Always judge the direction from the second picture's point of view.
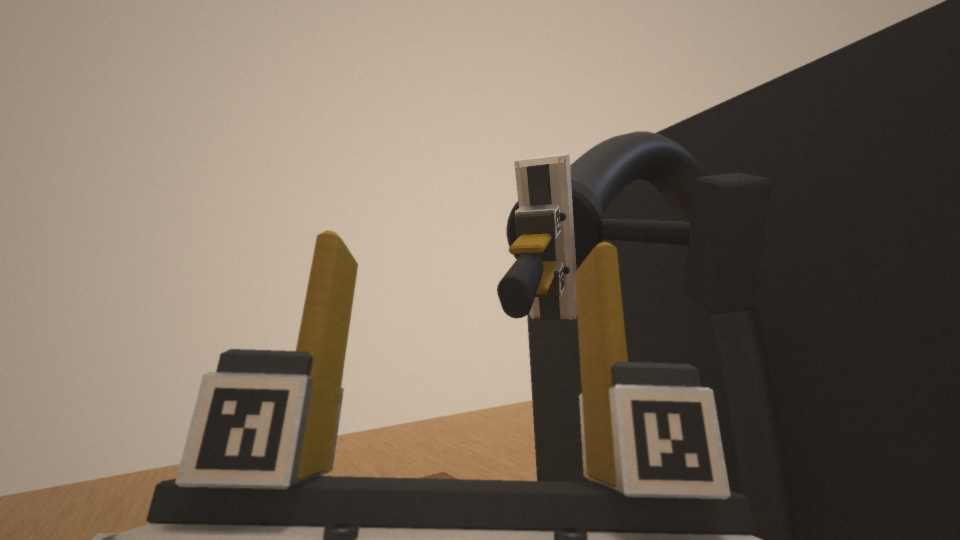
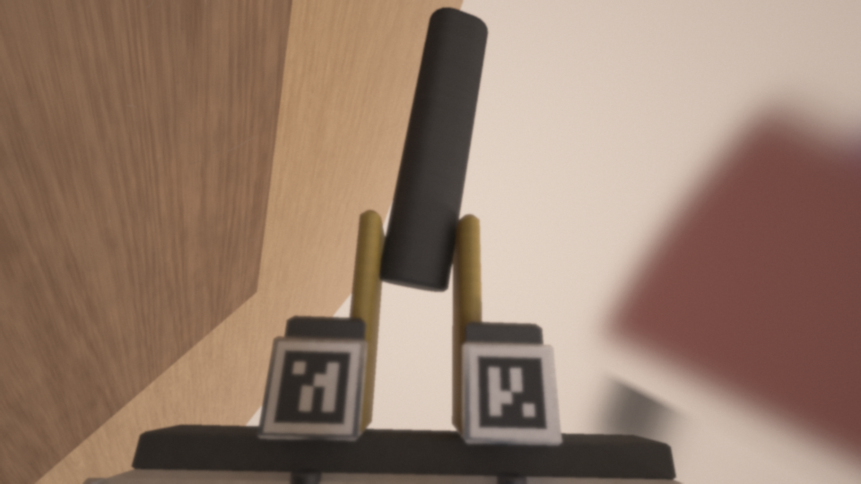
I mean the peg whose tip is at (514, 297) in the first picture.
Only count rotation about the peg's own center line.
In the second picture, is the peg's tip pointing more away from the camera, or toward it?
Away

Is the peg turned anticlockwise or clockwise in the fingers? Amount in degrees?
Clockwise, 13°

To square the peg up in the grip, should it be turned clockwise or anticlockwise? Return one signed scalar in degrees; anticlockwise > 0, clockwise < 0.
13
